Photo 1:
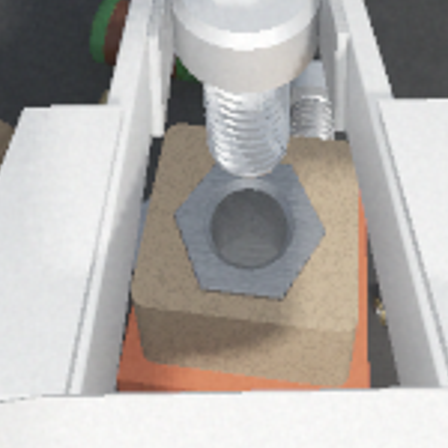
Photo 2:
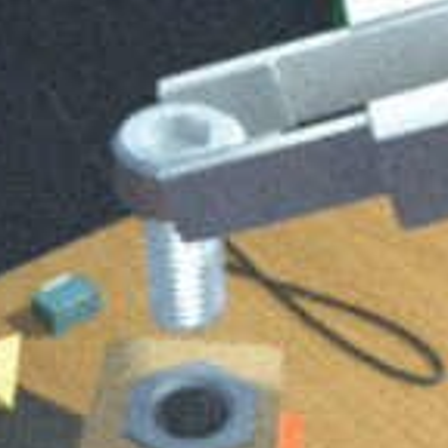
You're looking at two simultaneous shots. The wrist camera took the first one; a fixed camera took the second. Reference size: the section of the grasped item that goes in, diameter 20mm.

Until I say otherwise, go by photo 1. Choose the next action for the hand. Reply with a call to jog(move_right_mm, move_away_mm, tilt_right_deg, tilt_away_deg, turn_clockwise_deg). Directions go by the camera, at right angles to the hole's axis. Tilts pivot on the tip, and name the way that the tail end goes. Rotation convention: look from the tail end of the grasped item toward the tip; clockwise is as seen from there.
jog(0.0, -0.2, 0, 0, 0)
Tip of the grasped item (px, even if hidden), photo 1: [248, 141]
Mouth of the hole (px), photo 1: [248, 221]
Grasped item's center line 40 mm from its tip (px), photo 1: [246, 31]
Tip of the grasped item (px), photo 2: [186, 308]
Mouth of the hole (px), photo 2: [191, 407]
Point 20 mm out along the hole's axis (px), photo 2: [189, 354]
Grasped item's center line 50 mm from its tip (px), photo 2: [179, 151]
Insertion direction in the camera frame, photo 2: [0.02, 0.82, 0.57]
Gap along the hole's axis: 3.60 cm
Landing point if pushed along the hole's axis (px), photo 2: [190, 407]
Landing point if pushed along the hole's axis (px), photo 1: [248, 220]
